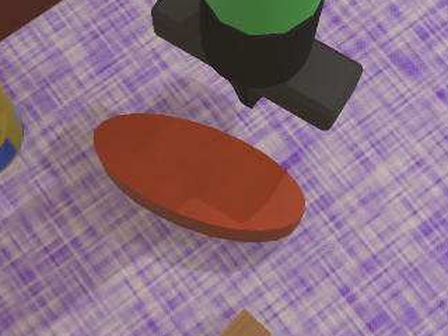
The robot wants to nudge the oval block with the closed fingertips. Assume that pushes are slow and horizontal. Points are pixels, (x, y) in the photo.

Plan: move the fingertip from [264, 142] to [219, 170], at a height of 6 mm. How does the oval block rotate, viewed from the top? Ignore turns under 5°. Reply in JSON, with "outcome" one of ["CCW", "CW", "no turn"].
{"outcome": "no turn"}
